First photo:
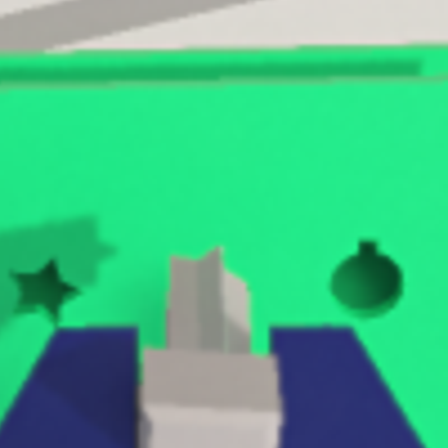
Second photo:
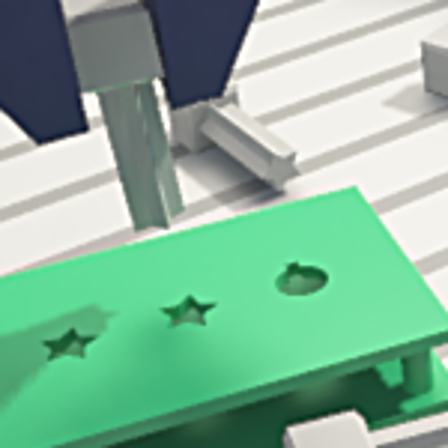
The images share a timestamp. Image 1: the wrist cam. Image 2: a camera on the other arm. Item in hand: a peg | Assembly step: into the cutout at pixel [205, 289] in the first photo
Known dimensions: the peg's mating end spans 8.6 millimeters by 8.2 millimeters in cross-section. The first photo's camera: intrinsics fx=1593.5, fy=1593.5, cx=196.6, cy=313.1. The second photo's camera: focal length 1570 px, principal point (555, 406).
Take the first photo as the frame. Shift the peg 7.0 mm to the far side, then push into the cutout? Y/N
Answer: No. Tilt the peg's tail end 2.2° right and 2.2° to the near side, pivoting on its tip. Turn it 4.6° counterclockwise, as seen from its tail end. Then make that move, and slide it straight in.
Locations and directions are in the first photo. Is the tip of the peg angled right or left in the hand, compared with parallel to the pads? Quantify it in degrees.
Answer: 0.0°
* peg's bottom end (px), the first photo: (203, 280)
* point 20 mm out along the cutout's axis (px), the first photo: (213, 367)
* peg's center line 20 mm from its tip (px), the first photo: (204, 374)
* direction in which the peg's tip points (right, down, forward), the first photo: [0.00, -0.45, 0.89]
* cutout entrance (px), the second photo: (187, 312)
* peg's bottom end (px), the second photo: (155, 217)
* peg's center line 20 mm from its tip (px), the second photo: (125, 103)
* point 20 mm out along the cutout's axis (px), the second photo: (163, 201)
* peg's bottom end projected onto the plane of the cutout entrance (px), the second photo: (172, 290)
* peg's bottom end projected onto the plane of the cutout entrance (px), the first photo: (199, 232)
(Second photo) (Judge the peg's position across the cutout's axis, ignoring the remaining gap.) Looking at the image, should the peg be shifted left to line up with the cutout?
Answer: No
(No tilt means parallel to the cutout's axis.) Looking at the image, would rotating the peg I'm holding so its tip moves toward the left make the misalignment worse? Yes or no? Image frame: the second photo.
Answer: No
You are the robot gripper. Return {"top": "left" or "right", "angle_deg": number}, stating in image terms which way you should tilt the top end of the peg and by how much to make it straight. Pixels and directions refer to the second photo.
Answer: {"top": "right", "angle_deg": 1.7}
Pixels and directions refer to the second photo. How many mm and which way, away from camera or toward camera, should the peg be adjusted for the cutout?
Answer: 6.8 mm toward the camera.
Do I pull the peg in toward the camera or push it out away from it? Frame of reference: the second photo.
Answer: Pull it in toward the camera, 6.8 mm.
